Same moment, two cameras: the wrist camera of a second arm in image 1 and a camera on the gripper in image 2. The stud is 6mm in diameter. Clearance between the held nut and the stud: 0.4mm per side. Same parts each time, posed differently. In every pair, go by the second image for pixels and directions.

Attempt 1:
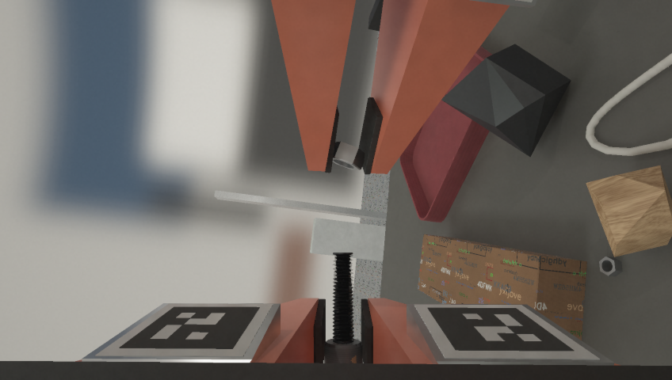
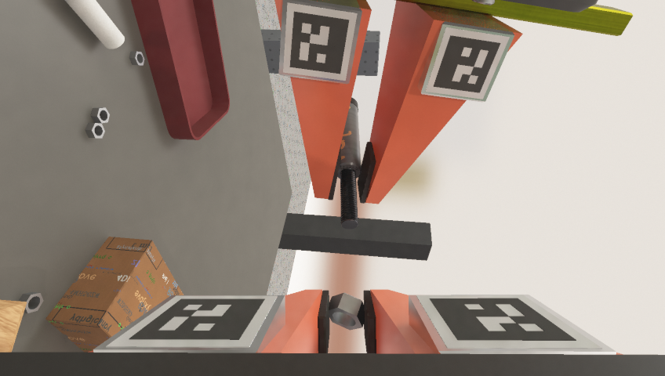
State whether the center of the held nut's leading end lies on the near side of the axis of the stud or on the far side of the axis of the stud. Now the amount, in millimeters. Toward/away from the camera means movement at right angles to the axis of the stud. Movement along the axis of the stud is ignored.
Far side, 1.1 mm

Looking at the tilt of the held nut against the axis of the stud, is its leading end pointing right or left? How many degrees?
Right, 19.9°

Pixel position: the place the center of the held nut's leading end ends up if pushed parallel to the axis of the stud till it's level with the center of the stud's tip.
(347, 226)

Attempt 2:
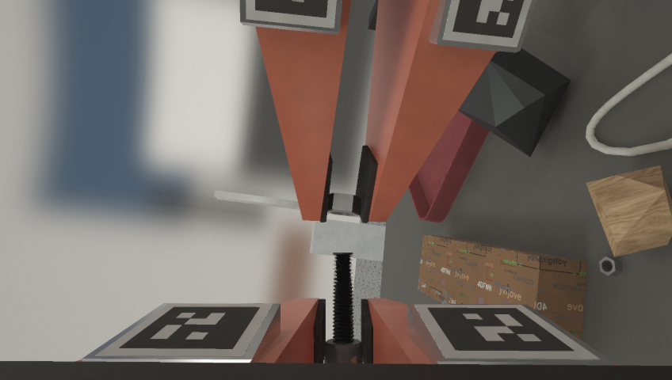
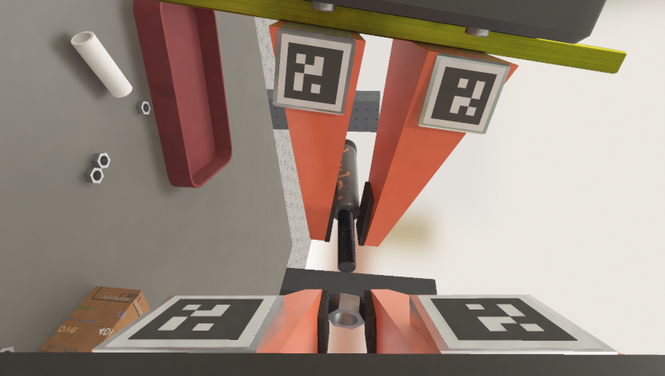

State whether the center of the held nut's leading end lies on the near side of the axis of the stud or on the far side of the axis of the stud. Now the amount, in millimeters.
Far side, 1.2 mm

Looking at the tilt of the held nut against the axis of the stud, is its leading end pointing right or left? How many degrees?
Right, 6.3°

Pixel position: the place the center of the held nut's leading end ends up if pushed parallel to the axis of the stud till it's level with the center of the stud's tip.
(346, 270)

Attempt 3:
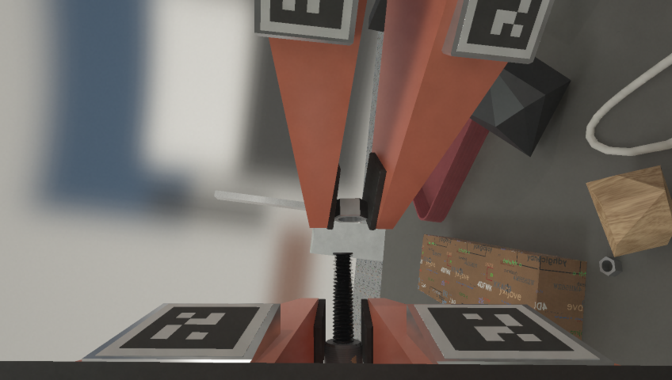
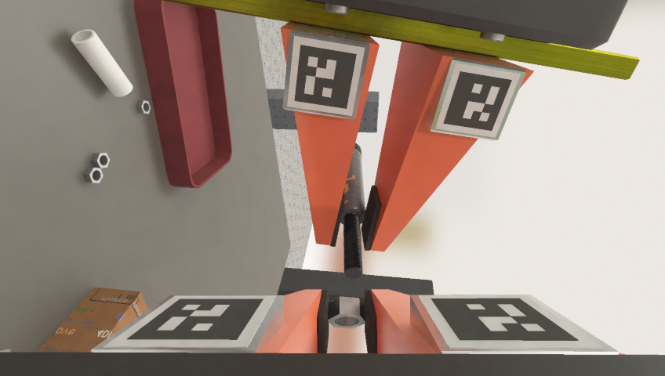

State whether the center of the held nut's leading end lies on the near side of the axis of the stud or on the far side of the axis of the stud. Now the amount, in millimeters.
Far side, 1.0 mm

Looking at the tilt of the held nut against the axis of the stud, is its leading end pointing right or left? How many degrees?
0.0°

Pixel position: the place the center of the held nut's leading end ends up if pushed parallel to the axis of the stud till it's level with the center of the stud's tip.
(346, 275)

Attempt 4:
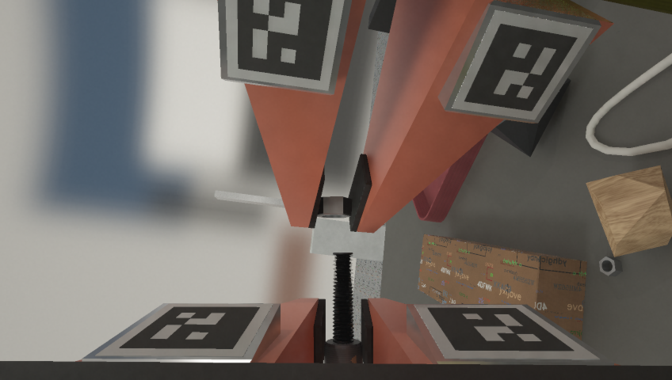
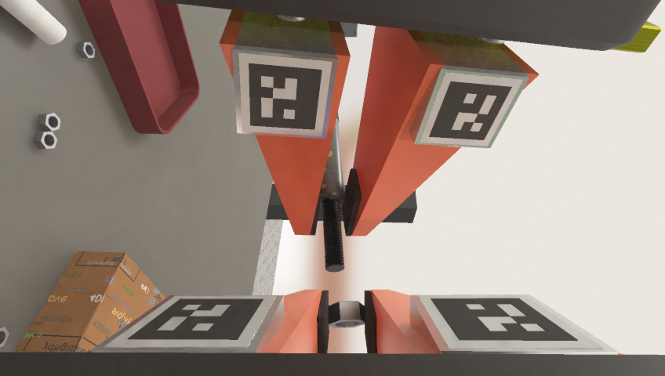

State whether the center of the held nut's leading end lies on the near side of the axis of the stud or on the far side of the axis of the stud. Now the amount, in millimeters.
Far side, 1.8 mm

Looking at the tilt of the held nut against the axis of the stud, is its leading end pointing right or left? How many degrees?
0.0°

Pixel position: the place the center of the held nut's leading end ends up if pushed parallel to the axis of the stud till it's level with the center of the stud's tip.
(343, 270)
